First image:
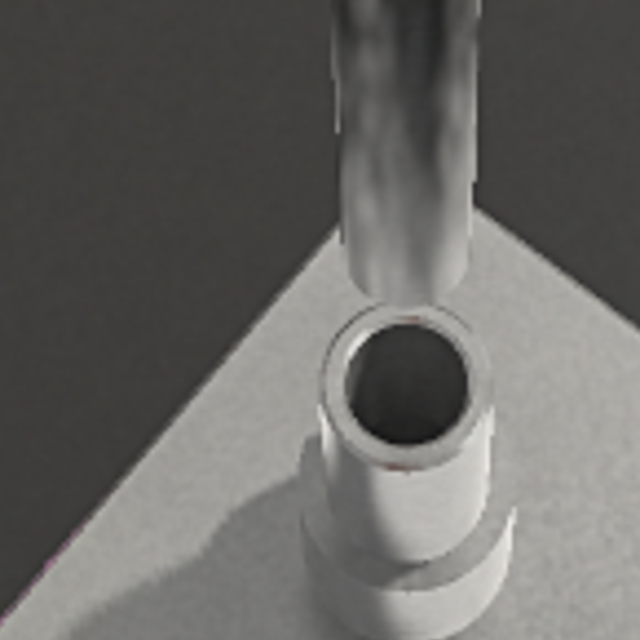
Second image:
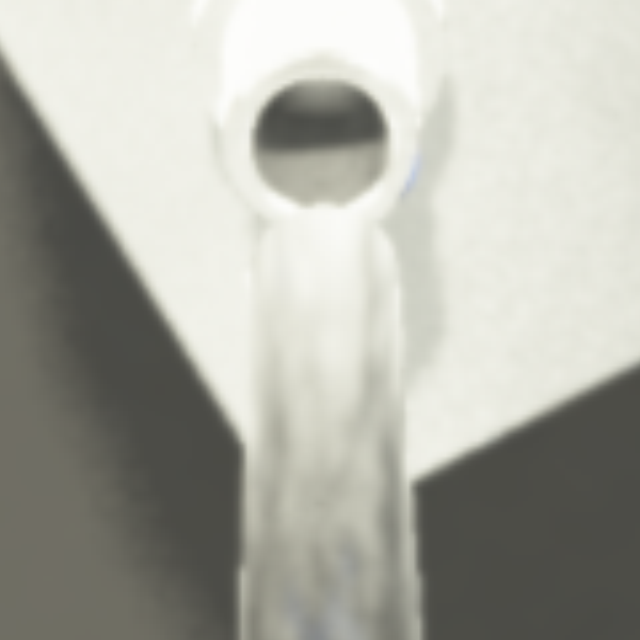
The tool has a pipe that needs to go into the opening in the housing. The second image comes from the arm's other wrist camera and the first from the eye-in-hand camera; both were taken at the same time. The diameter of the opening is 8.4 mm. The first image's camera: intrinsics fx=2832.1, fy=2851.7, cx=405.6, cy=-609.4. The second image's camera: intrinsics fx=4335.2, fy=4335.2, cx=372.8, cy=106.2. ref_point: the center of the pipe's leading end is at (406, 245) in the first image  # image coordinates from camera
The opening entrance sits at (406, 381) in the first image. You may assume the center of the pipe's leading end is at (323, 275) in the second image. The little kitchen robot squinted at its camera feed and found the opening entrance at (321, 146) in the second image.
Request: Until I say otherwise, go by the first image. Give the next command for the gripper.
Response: It's lined up and straight, so slide it straight in.
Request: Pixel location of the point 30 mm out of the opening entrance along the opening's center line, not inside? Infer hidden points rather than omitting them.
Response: (406, 183)
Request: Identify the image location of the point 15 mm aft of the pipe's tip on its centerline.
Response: (406, 133)
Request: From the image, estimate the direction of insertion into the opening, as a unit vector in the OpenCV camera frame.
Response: [0.00, 0.66, 0.76]
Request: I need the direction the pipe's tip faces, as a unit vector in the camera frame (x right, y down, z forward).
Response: [0.00, 0.66, 0.75]
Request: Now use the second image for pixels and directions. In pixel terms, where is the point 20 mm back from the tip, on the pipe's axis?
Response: (326, 419)
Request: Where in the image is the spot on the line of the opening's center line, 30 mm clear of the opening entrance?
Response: (325, 335)
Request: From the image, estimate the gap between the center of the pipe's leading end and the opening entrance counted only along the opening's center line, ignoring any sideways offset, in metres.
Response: 0.0213
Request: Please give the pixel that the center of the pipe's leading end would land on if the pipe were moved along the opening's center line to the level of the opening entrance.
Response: (320, 146)
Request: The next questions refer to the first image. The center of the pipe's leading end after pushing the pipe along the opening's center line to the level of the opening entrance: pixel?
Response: (406, 381)
